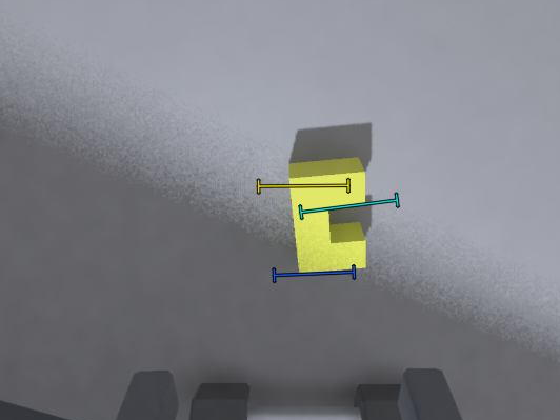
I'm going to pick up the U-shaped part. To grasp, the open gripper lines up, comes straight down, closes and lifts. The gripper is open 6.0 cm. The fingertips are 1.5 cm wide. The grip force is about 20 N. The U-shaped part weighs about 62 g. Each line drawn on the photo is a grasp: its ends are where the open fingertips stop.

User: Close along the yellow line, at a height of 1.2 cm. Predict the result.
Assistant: A finger hits the U-shaped part on the way in.
